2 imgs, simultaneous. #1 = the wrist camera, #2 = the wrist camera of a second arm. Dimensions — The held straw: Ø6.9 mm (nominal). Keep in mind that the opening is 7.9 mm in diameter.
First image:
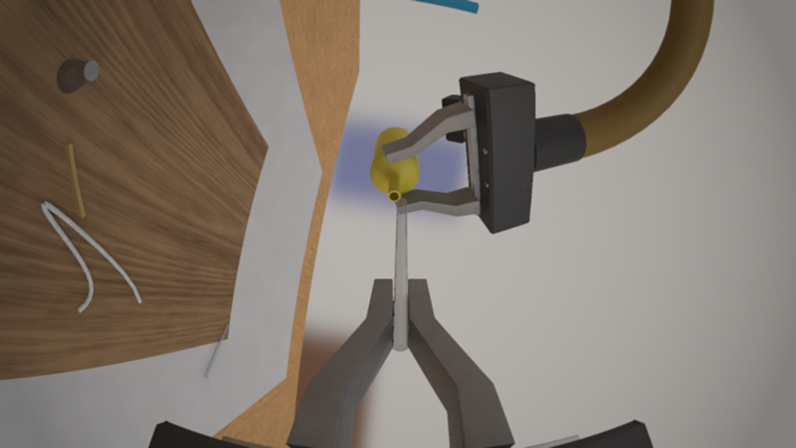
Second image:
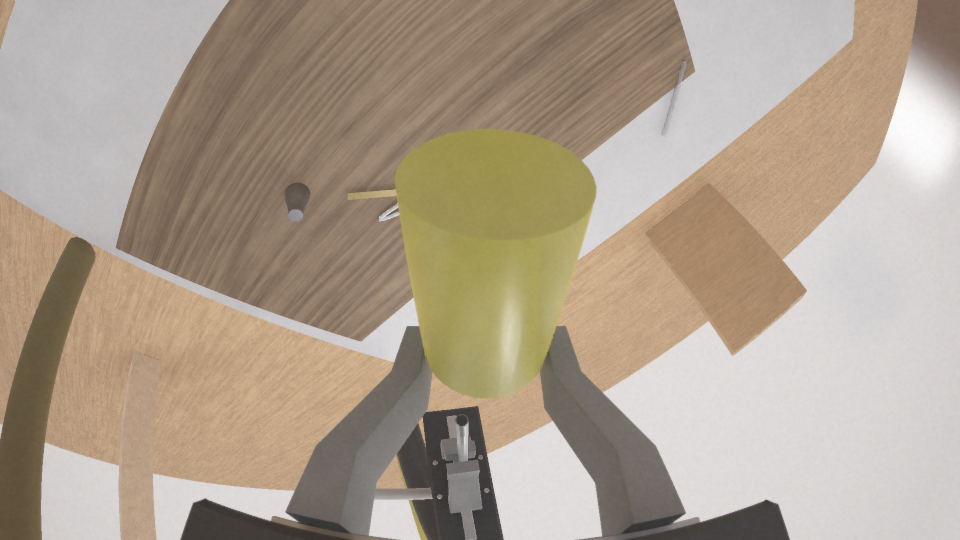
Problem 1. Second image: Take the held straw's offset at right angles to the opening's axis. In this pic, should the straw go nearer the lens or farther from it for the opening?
Farther

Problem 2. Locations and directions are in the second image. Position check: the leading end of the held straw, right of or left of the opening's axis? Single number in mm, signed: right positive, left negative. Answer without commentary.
-10

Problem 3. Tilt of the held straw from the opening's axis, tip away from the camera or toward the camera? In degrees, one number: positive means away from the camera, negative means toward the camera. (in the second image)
-0.7
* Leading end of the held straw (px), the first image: (401, 201)
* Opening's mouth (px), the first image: (394, 196)
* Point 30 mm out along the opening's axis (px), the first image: (393, 217)
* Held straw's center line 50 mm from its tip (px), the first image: (401, 246)
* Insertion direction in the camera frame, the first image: [0.00, -0.58, 0.81]
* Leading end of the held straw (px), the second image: (461, 420)
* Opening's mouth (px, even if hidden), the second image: (482, 387)
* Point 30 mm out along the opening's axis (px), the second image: (480, 409)
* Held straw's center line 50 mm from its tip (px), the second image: (462, 444)
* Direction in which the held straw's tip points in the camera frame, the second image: [0.03, -0.67, -0.74]
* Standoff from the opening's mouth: 26 mm
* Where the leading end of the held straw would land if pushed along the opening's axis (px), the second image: (460, 402)
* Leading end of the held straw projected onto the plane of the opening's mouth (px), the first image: (401, 184)
